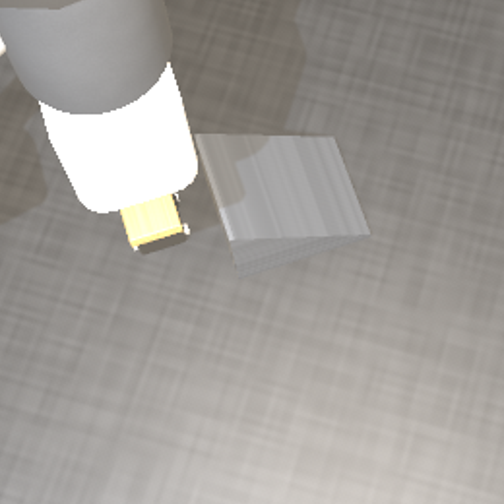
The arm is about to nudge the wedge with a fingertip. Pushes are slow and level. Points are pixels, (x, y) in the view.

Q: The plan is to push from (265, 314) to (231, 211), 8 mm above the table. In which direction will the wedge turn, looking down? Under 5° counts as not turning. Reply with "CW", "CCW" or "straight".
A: CW
